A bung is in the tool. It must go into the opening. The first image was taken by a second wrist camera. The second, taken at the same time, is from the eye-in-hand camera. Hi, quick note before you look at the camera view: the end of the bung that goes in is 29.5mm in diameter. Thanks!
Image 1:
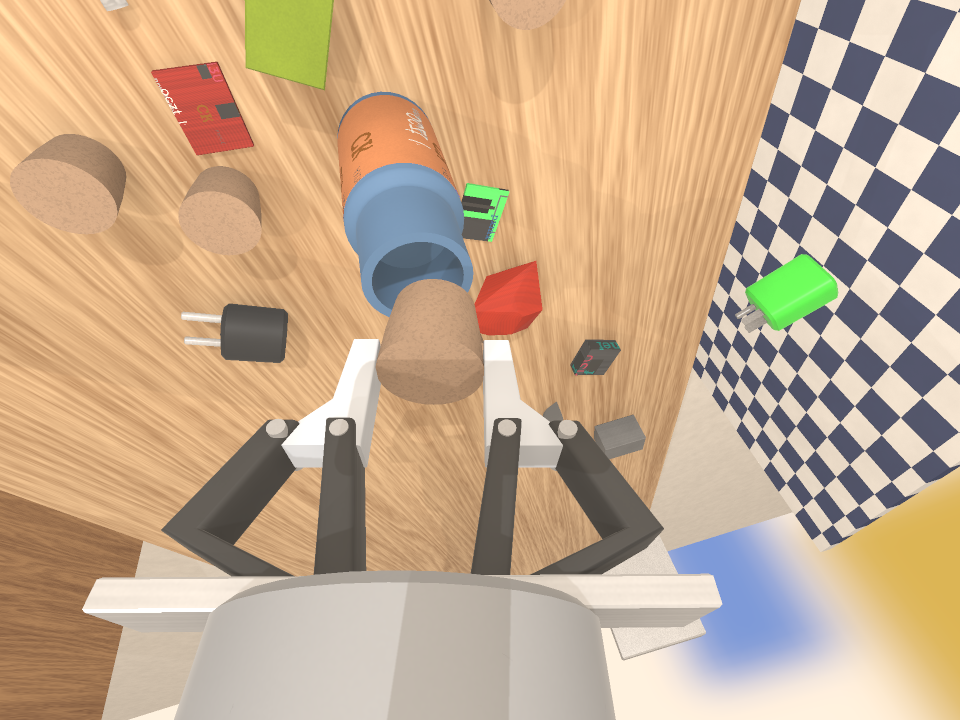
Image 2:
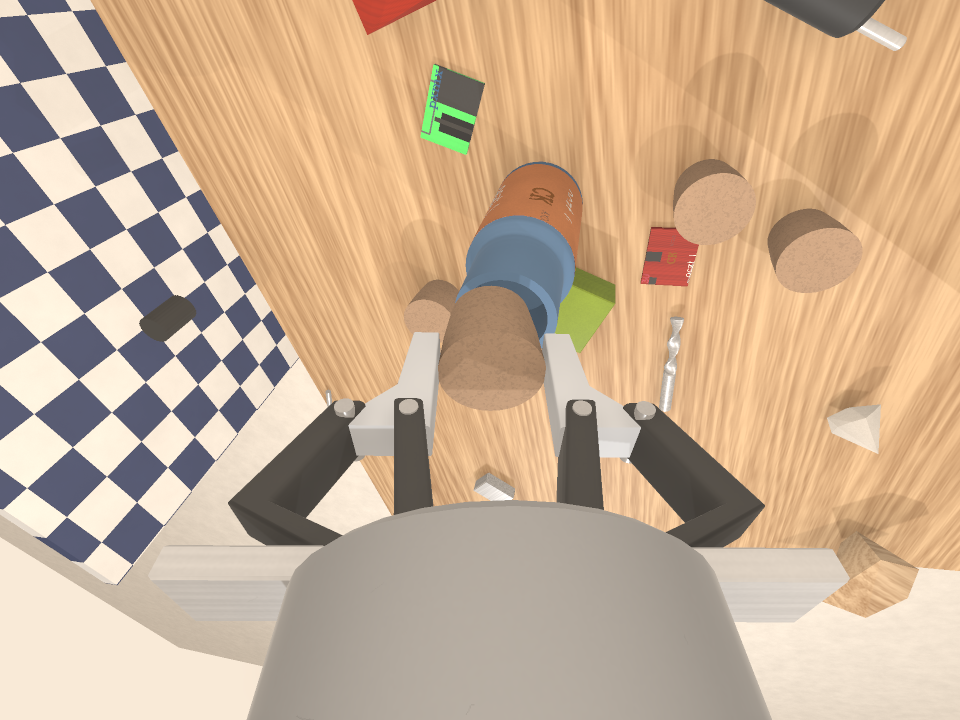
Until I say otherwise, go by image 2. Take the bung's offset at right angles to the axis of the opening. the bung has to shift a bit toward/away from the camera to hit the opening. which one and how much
away, 4.3 mm
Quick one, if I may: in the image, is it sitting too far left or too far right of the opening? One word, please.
left
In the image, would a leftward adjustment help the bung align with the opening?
No
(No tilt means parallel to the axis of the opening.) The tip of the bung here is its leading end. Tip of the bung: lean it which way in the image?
Right
